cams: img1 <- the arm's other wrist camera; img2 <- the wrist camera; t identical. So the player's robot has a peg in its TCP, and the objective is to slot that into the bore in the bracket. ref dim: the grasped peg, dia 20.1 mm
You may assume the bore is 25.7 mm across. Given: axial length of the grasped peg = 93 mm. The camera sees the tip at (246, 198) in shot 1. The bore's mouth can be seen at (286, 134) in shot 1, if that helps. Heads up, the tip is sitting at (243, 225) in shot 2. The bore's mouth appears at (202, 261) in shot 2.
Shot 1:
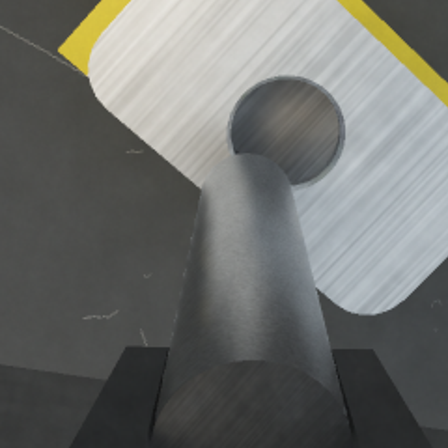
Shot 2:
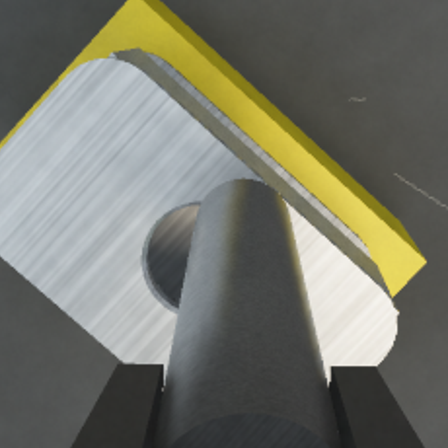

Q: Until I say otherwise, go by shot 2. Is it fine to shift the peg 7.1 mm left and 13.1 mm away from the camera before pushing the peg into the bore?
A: No. Swing the peg's rear end 2.5° left and 2.1° towards the camera, pivoting on its tip. Then make that move, and slide it straight in.
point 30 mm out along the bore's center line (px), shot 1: (300, 170)
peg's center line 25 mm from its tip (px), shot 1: (247, 234)
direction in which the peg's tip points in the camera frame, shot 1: [-0.04, -0.17, 0.99]
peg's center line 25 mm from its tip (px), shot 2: (244, 266)
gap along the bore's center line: 11.7 mm
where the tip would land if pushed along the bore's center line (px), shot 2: (244, 212)
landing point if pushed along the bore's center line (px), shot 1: (244, 182)
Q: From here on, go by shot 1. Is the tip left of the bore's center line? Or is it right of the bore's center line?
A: left
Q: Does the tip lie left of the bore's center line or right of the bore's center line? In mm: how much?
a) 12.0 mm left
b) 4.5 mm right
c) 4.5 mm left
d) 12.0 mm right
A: a
